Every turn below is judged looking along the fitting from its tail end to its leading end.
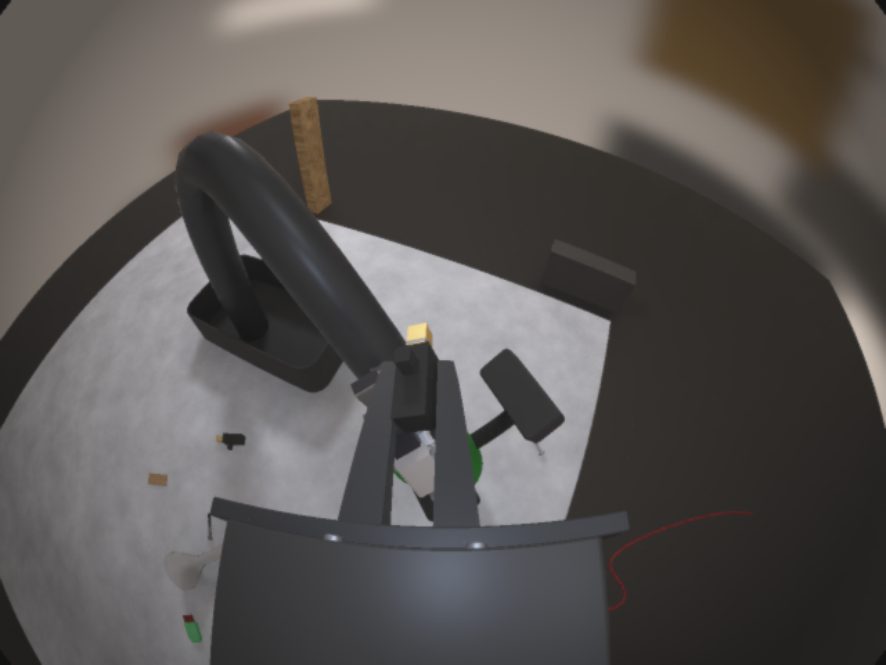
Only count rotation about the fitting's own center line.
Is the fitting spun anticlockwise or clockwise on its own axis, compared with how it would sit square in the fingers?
anticlockwise
